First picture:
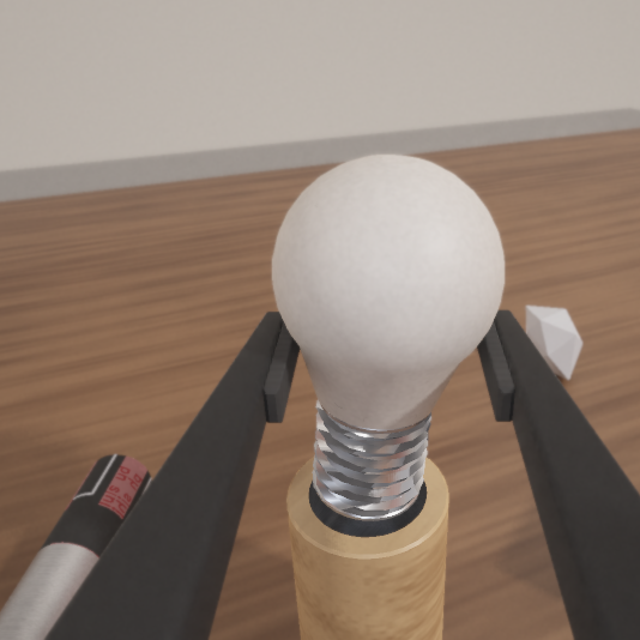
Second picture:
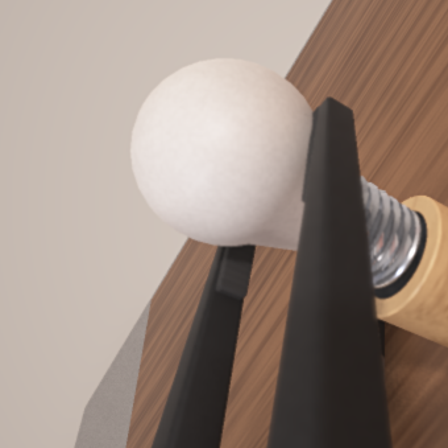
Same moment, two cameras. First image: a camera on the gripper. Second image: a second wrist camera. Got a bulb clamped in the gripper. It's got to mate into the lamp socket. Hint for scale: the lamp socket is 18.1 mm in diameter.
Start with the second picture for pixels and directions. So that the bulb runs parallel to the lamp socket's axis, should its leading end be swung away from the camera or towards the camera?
Towards
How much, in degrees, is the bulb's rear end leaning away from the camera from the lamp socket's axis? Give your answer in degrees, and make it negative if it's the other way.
-4.1
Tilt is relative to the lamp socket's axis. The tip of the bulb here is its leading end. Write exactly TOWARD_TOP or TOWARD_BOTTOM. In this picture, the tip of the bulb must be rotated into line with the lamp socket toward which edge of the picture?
TOWARD_TOP
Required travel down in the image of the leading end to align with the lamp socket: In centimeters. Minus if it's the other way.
0.05
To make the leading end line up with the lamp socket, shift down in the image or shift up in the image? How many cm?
Down, 0.05 cm
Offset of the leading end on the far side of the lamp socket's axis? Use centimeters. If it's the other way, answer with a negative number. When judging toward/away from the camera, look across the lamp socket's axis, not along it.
0.07
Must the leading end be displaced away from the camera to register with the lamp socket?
No
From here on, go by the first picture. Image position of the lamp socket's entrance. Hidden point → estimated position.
(367, 490)
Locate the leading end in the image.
(367, 482)
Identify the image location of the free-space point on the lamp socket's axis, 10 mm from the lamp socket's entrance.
(366, 438)
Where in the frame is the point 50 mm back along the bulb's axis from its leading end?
(399, 160)
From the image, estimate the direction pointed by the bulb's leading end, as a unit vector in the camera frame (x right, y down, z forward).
[-0.09, 0.89, 0.44]
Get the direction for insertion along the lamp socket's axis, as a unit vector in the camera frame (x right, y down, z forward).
[0.01, 0.90, 0.44]
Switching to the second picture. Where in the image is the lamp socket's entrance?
(396, 253)
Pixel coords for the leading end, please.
(392, 248)
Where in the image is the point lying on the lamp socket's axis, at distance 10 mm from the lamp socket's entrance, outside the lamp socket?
(353, 232)
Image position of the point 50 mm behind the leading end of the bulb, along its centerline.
(146, 103)
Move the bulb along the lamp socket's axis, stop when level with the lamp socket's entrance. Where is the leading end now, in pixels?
(395, 250)
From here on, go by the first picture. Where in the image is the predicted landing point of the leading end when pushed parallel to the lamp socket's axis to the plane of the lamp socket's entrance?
(367, 486)
